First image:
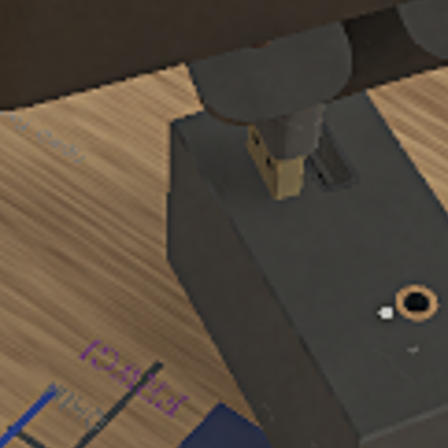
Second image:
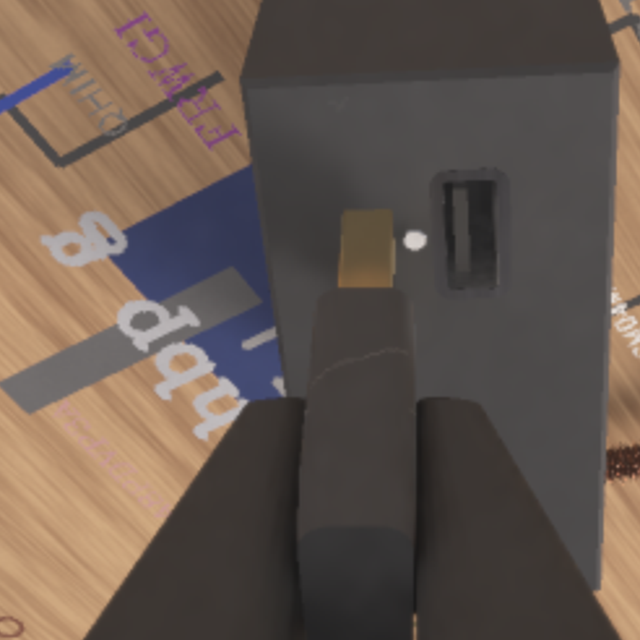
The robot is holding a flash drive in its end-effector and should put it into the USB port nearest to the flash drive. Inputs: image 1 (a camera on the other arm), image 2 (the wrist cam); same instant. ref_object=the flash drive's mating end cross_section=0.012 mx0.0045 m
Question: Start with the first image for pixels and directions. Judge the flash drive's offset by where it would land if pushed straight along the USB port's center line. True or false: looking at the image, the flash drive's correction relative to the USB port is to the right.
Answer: True

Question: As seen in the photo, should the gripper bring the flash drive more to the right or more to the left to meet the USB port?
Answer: It should bring it more to the right.

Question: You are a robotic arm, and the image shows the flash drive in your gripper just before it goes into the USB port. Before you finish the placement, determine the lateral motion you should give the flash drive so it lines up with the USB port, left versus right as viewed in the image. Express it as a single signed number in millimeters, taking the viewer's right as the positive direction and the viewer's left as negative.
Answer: +8 mm

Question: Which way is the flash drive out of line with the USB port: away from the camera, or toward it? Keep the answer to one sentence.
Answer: It is out of line toward the camera.

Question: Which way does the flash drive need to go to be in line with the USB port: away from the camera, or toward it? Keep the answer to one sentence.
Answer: It needs to go away from the camera.

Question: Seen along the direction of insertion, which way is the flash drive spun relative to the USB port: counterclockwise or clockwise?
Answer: It's spun clockwise.

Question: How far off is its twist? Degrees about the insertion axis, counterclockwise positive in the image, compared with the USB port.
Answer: -3
